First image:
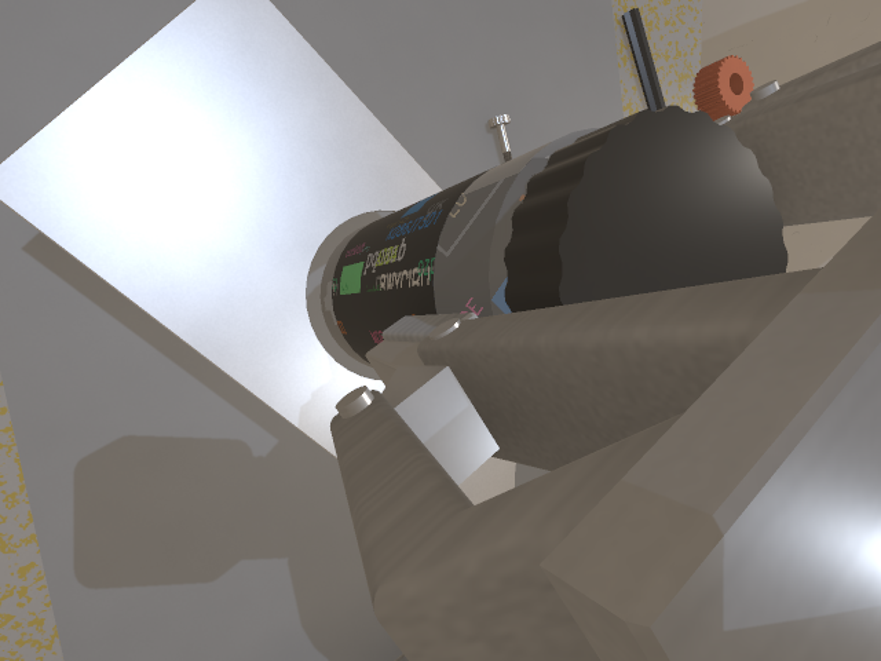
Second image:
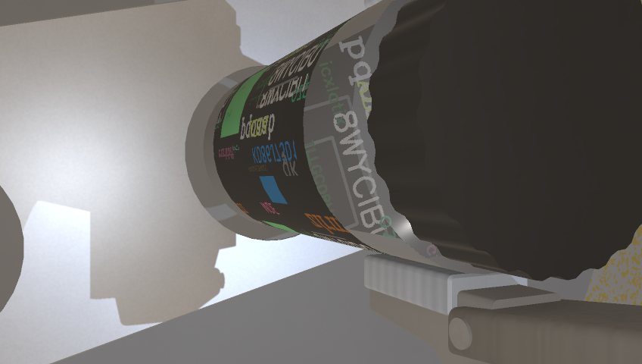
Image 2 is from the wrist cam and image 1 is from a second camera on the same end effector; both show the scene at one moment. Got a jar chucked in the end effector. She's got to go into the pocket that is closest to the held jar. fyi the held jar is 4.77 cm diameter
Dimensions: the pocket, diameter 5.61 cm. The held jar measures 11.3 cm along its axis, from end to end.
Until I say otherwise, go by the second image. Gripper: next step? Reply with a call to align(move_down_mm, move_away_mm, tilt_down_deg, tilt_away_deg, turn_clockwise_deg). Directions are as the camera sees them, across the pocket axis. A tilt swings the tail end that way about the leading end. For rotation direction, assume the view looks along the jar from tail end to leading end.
align(0.8, -0.4, 0, 0, 0)
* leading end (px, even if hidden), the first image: (391, 296)
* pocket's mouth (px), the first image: (391, 296)
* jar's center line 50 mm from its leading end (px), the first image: (467, 290)
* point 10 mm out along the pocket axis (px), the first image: (402, 295)
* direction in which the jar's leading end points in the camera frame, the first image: [-0.45, -0.03, 0.90]
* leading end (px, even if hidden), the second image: (277, 150)
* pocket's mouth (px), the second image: (273, 153)
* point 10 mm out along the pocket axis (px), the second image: (284, 151)
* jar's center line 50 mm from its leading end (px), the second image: (348, 140)
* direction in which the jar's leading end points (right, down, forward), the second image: [-0.40, 0.00, 0.91]
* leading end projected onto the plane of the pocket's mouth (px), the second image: (274, 150)
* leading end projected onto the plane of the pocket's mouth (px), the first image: (388, 296)
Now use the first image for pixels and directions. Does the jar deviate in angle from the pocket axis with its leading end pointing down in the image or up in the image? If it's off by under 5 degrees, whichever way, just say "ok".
ok
